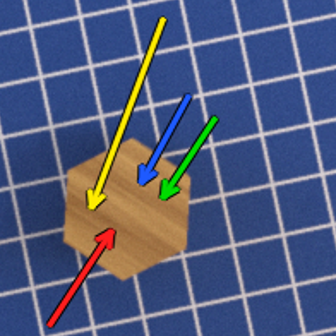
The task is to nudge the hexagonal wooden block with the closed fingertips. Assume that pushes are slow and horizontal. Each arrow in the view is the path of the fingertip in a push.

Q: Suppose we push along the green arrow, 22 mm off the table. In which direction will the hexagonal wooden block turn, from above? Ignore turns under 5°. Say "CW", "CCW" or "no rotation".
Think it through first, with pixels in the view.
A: The push goes from (214, 118) to (163, 196).
In the view, it goes mostly down.
The center of mass is at (128, 205).
The push's line passes right of the center of mass.
Pushing down, right of the center of mass, turns it clockwise.
Answer: CW
